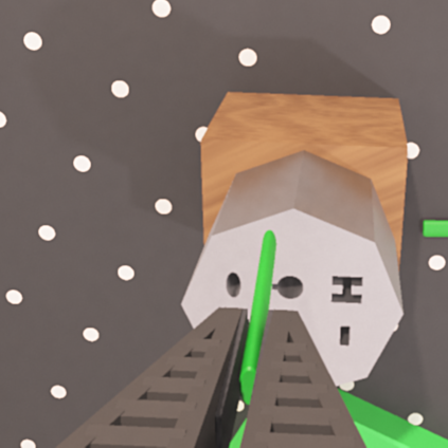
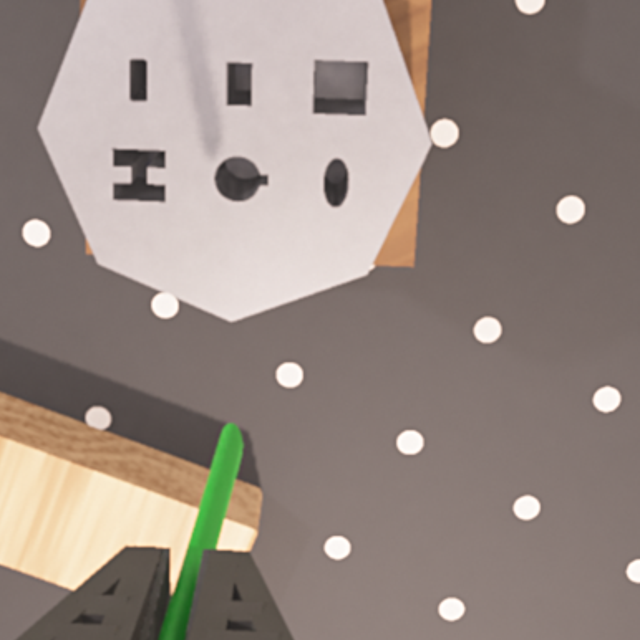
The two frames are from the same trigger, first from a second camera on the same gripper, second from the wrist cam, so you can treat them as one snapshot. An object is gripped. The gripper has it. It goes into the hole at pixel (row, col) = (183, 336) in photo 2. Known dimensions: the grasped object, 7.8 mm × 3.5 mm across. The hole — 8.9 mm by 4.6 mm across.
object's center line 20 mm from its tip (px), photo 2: (212, 511)
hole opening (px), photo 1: (233, 284)
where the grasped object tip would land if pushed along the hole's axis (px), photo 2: (248, 361)

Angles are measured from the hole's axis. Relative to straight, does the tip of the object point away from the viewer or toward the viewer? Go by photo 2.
toward

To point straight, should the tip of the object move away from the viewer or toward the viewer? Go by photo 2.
away
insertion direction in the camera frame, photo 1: [0.03, -0.35, 0.94]
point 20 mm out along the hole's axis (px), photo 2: (336, 210)

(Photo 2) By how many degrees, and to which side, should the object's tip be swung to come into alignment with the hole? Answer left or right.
2 degrees, left

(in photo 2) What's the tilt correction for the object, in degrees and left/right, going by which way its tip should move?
2° left
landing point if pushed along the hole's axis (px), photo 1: (282, 184)

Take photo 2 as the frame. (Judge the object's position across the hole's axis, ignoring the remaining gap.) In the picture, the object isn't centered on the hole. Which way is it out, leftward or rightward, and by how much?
Leftward, 11.7 mm
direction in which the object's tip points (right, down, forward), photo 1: [-0.02, -0.32, 0.95]
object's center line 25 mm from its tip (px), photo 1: (261, 297)
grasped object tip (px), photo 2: (231, 444)

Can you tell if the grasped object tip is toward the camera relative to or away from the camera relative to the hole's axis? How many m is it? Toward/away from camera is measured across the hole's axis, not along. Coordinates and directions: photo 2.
0.0350 m away

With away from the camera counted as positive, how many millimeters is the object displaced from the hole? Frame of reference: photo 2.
35.0 mm
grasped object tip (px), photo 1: (269, 243)
